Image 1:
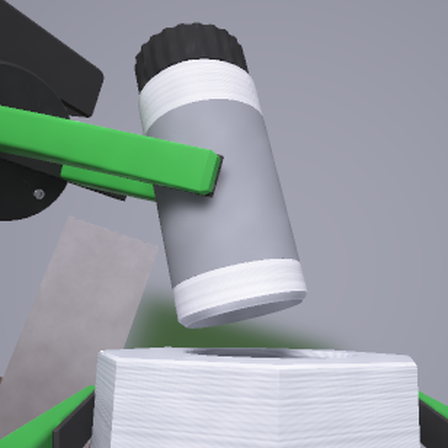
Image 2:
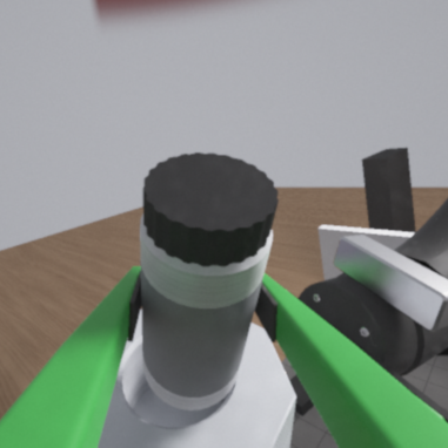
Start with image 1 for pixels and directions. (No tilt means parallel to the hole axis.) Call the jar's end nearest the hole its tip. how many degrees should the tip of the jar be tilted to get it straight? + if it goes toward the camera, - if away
-3°
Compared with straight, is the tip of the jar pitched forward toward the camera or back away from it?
The tip is pitched forward toward the camera.
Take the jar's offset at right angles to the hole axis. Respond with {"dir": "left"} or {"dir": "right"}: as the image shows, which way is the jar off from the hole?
{"dir": "left"}
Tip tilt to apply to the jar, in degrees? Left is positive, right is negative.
+14°
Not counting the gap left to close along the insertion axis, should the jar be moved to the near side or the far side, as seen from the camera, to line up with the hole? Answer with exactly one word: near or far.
far
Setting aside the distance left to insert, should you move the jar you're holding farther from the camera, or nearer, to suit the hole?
Farther
